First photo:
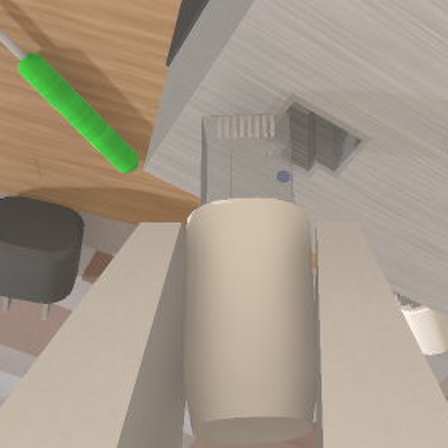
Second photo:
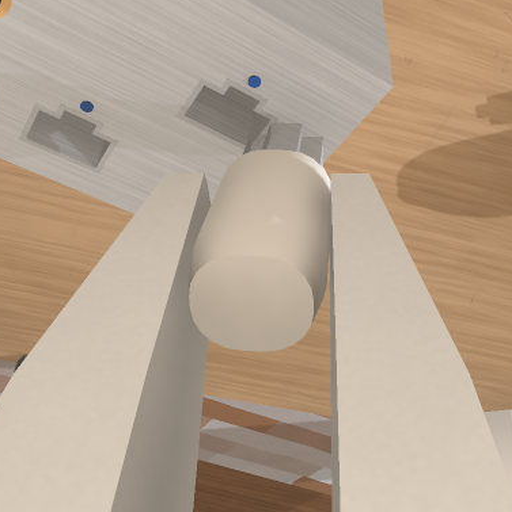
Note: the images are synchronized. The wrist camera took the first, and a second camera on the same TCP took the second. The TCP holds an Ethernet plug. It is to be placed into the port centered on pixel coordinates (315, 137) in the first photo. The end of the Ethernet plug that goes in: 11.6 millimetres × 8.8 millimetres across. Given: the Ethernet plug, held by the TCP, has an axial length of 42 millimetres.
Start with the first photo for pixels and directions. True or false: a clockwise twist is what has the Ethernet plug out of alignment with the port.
False
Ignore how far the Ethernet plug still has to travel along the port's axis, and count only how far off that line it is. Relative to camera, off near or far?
Near
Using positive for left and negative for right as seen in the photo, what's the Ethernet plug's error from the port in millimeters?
+9.6 mm
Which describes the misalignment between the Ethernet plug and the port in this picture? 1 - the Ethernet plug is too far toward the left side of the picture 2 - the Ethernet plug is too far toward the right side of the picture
1
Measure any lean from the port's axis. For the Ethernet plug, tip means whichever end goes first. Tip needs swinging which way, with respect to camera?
Away from the camera.
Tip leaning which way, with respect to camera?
Toward the camera.
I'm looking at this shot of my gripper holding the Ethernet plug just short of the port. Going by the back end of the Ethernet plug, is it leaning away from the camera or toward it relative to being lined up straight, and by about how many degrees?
Away from the camera, 18°
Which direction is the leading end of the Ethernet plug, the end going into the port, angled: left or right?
left
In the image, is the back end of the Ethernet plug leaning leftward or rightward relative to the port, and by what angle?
Rightward, 4°
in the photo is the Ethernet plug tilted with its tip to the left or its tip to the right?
left
